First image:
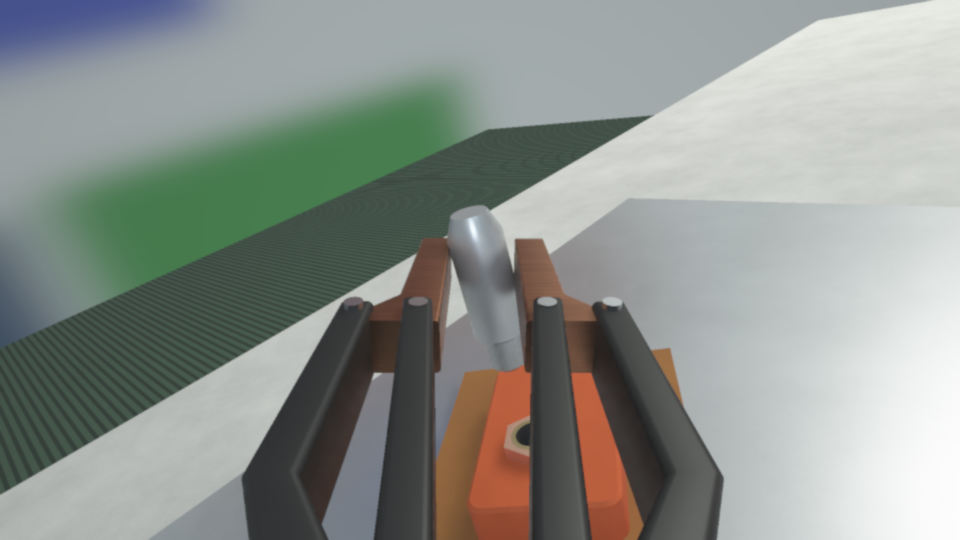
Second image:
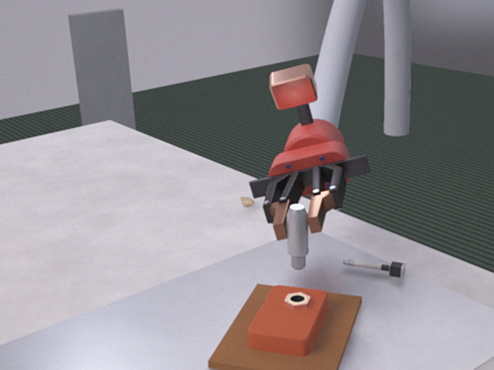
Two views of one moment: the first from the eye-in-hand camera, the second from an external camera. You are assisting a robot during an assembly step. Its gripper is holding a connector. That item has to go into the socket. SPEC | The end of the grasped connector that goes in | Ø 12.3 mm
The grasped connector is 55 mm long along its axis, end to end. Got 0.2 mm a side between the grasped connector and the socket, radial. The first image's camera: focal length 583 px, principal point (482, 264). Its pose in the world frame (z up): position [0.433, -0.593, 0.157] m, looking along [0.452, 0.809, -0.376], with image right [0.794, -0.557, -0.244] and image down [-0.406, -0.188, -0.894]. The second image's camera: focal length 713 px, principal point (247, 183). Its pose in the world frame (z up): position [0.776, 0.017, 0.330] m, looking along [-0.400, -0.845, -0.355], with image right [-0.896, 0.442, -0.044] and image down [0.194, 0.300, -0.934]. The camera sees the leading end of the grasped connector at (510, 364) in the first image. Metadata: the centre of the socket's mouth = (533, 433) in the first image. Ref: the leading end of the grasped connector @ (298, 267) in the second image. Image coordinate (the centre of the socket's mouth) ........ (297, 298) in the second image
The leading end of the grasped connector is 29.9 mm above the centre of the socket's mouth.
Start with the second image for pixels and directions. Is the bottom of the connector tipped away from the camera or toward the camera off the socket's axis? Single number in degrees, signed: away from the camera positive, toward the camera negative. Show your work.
If it were straight, the connector would be seen about 62° from end-on
It's seen about 62° from end-on
Its top leans 62 - 62 = 0°
Final answer: 0
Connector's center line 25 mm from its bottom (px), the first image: (492, 299)
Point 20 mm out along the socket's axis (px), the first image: (520, 387)
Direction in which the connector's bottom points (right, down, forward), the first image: [0.24, 0.89, 0.38]
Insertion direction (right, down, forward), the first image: [0.24, 0.89, 0.38]
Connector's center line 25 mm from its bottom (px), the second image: (297, 240)
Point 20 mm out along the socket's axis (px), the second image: (296, 277)
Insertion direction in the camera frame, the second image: [0.04, 0.93, 0.35]
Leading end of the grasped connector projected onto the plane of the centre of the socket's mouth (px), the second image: (299, 298)
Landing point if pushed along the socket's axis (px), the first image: (529, 434)
